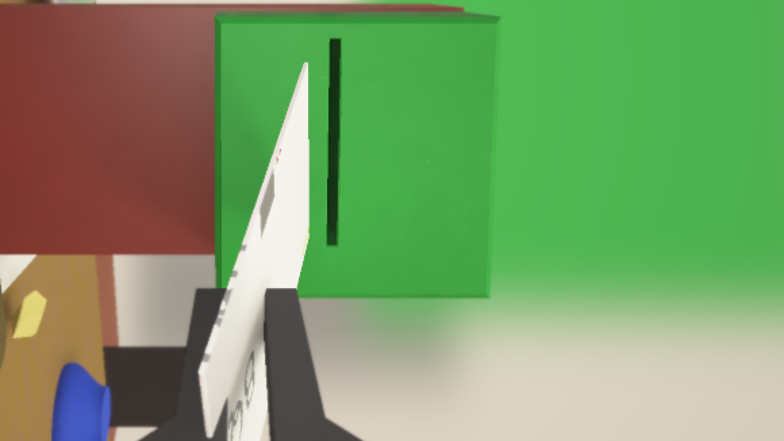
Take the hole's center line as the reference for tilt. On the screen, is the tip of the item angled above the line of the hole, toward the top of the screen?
Yes
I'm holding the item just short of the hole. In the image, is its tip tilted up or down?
Up
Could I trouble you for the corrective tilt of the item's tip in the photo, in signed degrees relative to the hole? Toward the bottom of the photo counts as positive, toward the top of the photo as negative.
+24°
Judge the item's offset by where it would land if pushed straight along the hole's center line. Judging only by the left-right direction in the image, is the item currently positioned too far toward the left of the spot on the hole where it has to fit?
Yes
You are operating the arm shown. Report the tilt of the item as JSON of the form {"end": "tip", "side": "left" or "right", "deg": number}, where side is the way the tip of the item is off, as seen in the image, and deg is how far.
{"end": "tip", "side": "right", "deg": 14}
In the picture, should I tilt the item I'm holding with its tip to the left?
Yes
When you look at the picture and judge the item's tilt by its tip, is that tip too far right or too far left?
The tip is too far right.
